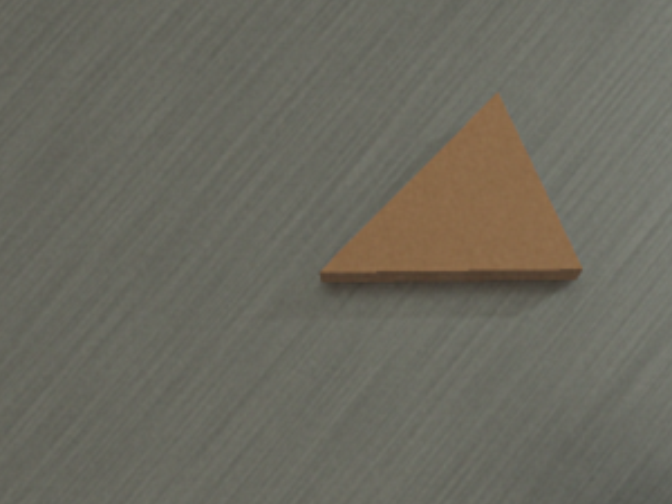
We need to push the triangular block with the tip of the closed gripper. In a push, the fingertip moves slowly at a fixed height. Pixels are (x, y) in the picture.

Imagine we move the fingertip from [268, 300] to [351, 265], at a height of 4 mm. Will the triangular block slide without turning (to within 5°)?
Yes

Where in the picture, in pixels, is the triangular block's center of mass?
[465, 216]

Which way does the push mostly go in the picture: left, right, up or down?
right
